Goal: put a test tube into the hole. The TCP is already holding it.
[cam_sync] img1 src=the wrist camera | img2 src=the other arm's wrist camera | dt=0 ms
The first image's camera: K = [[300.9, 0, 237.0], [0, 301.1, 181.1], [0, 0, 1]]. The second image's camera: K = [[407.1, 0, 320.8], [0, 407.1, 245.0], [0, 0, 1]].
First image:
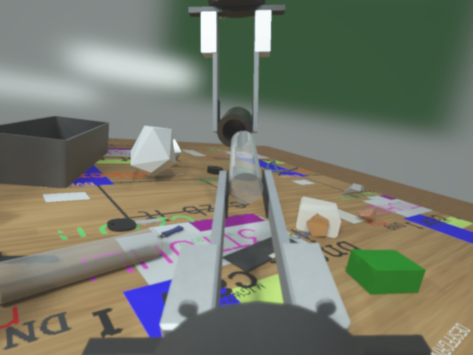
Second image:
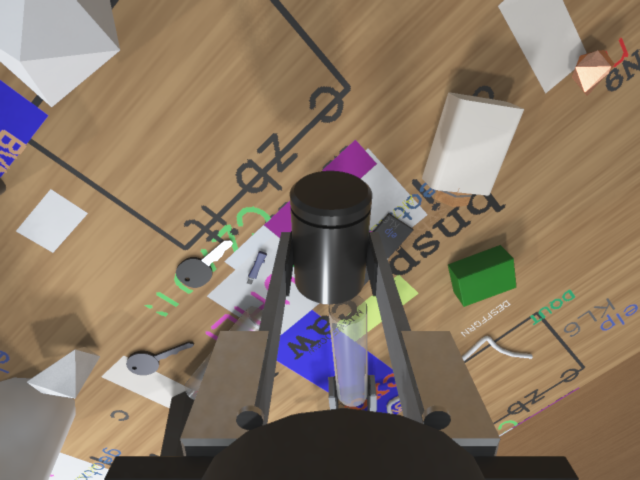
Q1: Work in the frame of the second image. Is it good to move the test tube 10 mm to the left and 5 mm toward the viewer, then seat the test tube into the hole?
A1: Not yet. Swing the test tube's back end 4° to the left and 4° toward the viewer, pivoting on its tip. Then make that move, and guide it straight in.
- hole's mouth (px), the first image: (234, 131)
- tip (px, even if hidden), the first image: (243, 142)
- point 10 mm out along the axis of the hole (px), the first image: (233, 133)
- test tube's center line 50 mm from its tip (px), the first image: (244, 162)
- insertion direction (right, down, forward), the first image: [0.08, -0.36, 0.93]
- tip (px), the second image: (347, 307)
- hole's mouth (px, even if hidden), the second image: (329, 278)
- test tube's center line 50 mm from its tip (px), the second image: (350, 357)
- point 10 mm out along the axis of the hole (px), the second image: (329, 293)
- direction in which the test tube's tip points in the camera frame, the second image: [-0.08, -0.73, -0.68]
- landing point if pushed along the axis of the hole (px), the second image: (349, 272)
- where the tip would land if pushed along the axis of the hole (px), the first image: (244, 136)
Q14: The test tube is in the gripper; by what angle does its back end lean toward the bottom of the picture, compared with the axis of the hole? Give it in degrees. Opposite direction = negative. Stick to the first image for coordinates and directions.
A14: +4
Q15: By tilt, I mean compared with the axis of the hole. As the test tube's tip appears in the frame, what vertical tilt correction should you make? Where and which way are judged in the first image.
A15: Tip tilted down
